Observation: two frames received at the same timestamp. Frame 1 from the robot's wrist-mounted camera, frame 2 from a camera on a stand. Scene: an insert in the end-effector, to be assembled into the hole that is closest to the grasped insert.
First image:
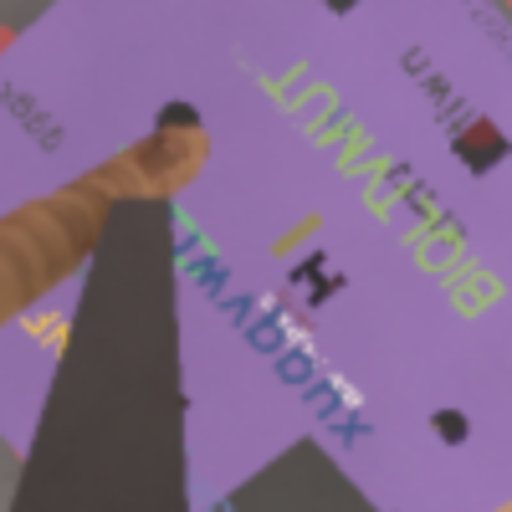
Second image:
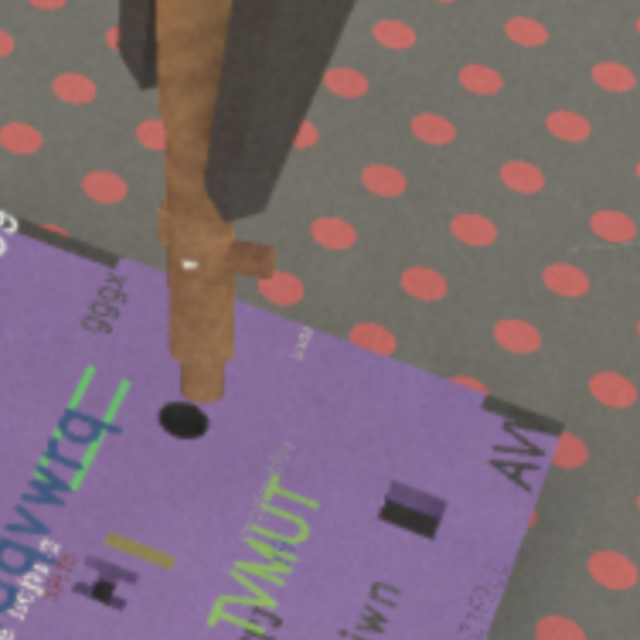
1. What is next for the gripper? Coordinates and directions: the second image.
Swing the insert's back end 13° to the right and 10° nearer to the camera, pivoting on its leading end. Shift the insert 1 mm to the left and 3 mm further from the camera. Then push it straight in.
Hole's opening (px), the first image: (178, 123)
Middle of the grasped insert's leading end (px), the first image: (192, 143)
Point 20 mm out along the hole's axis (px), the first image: (156, 155)
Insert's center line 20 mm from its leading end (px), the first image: (125, 188)
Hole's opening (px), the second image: (183, 420)
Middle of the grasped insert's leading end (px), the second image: (202, 391)
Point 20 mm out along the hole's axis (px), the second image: (214, 303)
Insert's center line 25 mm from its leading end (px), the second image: (199, 209)
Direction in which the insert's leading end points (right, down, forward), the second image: [0.11, 0.88, 0.46]
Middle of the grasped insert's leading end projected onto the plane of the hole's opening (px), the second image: (189, 439)
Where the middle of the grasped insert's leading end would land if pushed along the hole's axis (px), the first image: (200, 130)
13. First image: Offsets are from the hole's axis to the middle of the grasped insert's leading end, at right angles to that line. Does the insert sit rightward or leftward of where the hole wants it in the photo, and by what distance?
Rightward, 3 mm
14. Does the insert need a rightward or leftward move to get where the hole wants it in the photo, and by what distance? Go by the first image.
Leftward, 3 mm
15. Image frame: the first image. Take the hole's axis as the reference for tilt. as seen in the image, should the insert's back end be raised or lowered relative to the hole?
it should be raised.
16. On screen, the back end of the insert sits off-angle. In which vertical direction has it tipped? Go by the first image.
Down
